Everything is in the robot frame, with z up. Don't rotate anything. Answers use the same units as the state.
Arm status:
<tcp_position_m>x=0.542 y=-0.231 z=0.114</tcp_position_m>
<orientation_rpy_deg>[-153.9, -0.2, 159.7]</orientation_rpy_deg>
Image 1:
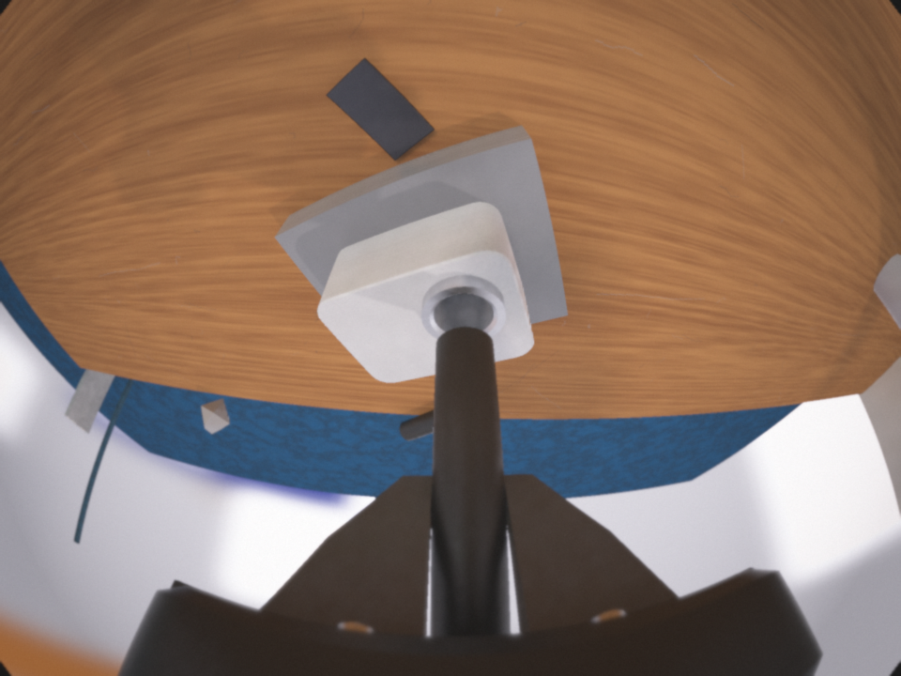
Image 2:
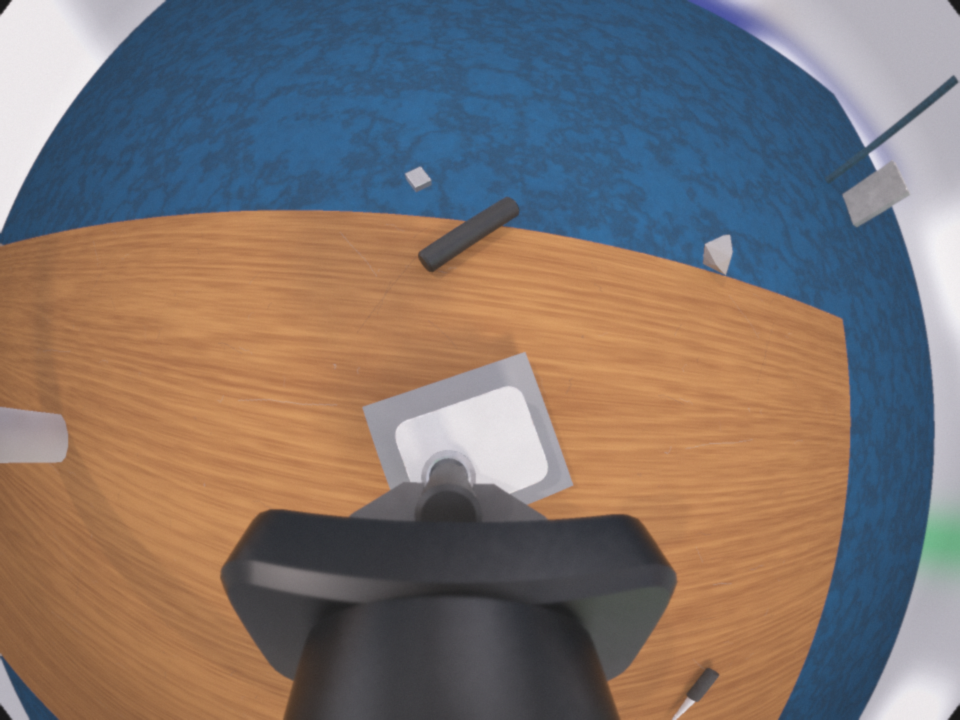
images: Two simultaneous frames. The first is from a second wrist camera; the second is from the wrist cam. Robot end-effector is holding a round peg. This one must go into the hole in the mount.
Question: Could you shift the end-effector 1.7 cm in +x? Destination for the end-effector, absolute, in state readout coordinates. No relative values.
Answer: x=0.559 y=-0.231 z=0.114
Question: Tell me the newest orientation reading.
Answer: [-153.9, -0.2, 159.7]
